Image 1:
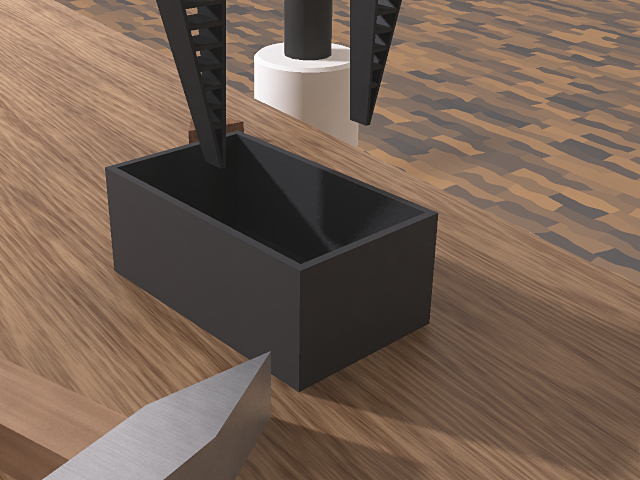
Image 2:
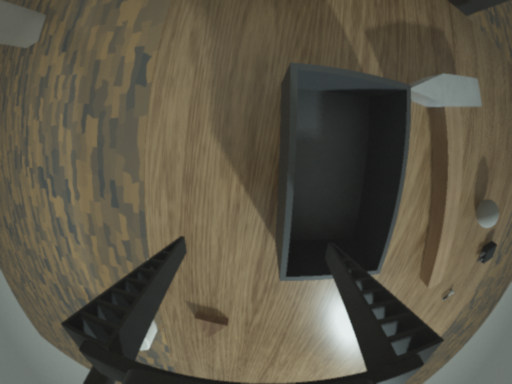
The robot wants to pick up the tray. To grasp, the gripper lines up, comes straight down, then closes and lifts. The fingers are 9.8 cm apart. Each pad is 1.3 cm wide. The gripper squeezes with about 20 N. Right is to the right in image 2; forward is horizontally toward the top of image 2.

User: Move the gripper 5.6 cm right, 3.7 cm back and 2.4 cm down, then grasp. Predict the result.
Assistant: The fingers miss it, and close on air.

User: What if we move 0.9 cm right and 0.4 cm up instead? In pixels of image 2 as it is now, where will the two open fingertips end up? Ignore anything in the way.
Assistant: (195, 248) and (339, 252)

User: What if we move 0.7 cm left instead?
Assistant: (176, 243) and (317, 250)

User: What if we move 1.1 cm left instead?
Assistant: (171, 243) and (311, 251)

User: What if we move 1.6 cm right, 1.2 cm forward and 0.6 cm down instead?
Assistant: (208, 226) and (347, 230)

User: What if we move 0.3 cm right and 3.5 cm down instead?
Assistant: (202, 223) and (318, 227)

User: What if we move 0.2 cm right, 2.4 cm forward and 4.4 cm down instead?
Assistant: (201, 192) and (317, 197)

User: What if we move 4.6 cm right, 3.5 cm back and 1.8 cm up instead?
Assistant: (251, 303) and (379, 295)

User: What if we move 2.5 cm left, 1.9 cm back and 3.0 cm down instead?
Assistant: (173, 243) and (285, 251)
